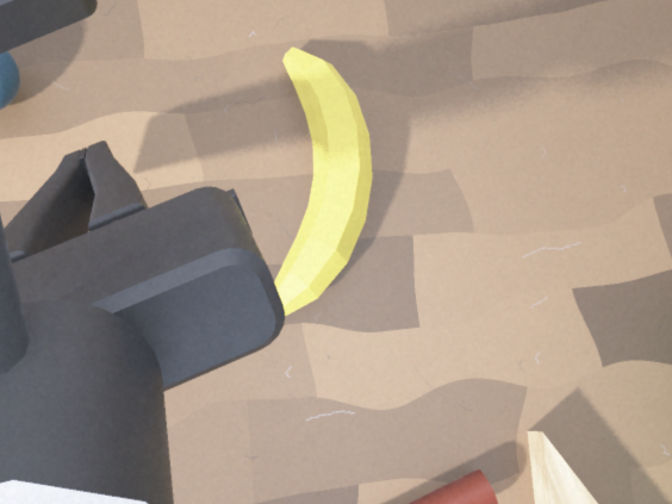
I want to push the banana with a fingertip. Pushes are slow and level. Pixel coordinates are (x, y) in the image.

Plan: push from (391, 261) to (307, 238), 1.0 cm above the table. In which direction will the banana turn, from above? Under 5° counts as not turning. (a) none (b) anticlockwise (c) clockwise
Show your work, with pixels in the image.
In the image, it goes mostly left.
The center of mass is at (328, 175).
The push's line passes below the center of mass.
Pushing left, below the center of mass, turns it clockwise.
Answer: c
